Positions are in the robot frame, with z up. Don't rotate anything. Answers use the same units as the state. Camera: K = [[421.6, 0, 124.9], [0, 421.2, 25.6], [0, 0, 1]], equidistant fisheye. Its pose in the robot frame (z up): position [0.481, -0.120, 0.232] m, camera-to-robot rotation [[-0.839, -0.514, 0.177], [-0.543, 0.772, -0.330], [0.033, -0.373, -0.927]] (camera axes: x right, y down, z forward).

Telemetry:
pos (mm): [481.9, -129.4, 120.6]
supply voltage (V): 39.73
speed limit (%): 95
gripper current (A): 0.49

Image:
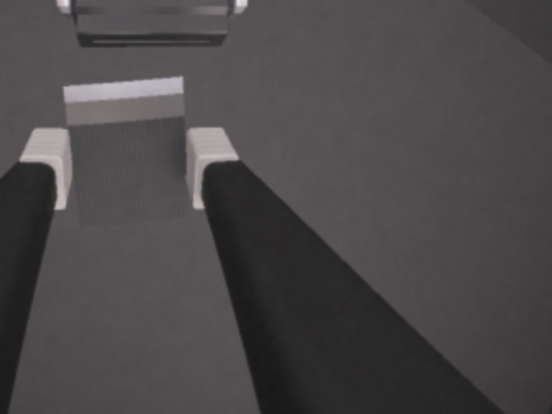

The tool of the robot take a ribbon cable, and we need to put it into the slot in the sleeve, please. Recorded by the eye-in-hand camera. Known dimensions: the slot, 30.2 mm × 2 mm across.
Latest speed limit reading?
95%

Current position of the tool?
[481.9, -129.4, 120.6]
